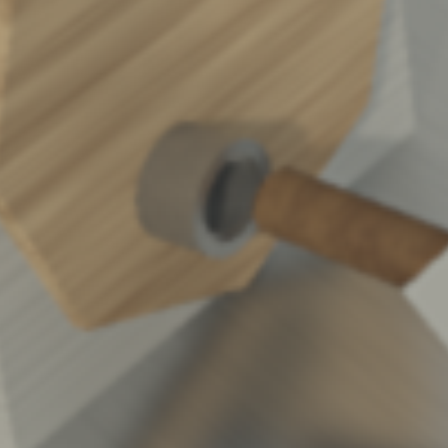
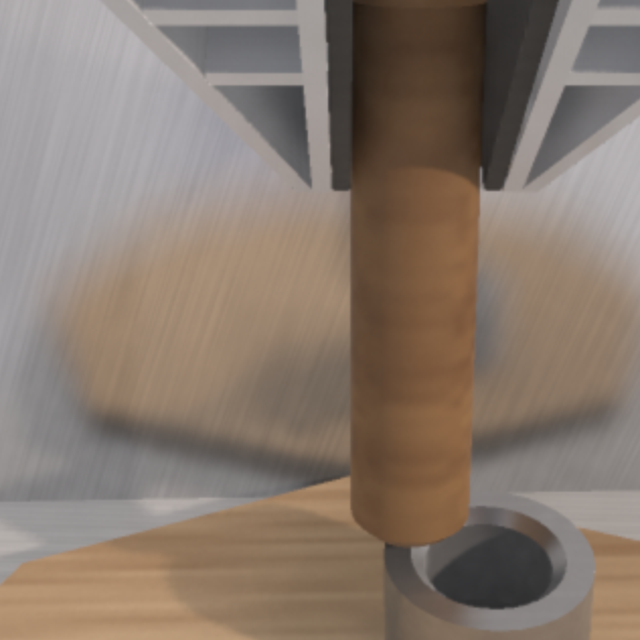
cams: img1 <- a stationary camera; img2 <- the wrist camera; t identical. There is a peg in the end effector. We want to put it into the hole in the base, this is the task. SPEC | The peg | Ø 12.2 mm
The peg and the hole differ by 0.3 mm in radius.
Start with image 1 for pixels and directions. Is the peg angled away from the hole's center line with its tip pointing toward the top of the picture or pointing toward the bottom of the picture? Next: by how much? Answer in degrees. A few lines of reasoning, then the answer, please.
Tip at x=270, y=197
30 mm back along its center line: x=414, y=255
If it were straight, that would be at x=416, y=244
The difference has a component of 10.9 px toward the bottom of the picture
At about 5.99 px/mm, that's 10.9 / 5.99 = 1.8 mm
Its tail end leans asin(1.8 / 30) = 3° that way, so its tip points toward the top of the picture
So: 3° up

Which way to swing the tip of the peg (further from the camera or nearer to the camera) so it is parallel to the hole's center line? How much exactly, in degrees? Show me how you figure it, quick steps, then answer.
Tip at x=270, y=197
30 mm back along its center line: x=414, y=255
If it were straight, that would be at x=416, y=244
The difference has a component of 2.5 px further from the camera
At about 3.12 px/mm, that's 2.5 / 3.12 = 0.8 mm
Its tail end leans asin(0.8 / 30) = 2° that way, so its tip points nearer to the camera
So: 2° further

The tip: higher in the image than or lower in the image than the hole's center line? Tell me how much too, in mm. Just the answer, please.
2.2 mm higher

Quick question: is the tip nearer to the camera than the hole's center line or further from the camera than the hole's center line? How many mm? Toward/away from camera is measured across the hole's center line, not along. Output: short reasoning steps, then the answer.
Image 1: tip at x=270, y=197, hole at x=233, y=198
Image 2: tip at x=409, y=520, hole at x=488, y=554
Let g be the gap along the axis, d the offset away from image 1's camera, and s the offset downward in image 1
s ≈ -2.2 mm
In image 1 it looks 5.6 mm out along the axis: 0.83 g + 0.55 d = 5.6
In image 2 it looks -8.2 mm across the axis (right is positive): -0.83 d + 0.56 s = -8.2
Solving: g = 1.2 mm, d = 8.4 mm
So: 8.4 mm further
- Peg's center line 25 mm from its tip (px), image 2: x=413, y=293
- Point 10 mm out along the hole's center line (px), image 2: x=490, y=468
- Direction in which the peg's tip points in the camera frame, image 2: [0.00, 0.96, 0.27]
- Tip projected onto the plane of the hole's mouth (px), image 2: x=409, y=530
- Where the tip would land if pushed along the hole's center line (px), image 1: x=264, y=195

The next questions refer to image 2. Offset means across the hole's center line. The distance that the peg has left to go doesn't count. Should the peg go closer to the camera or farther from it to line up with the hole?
Closer

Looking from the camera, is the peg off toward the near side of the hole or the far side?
Far side
